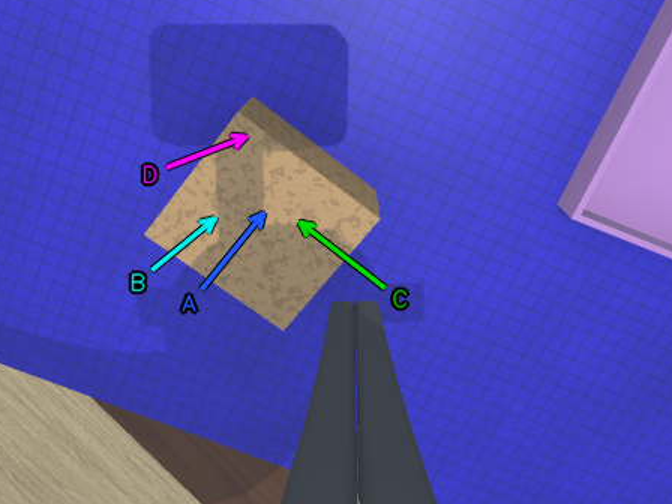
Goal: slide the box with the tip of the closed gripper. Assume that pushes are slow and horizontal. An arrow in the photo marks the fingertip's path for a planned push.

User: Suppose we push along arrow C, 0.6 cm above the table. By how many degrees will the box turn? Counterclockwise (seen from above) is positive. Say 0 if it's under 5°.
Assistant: 0
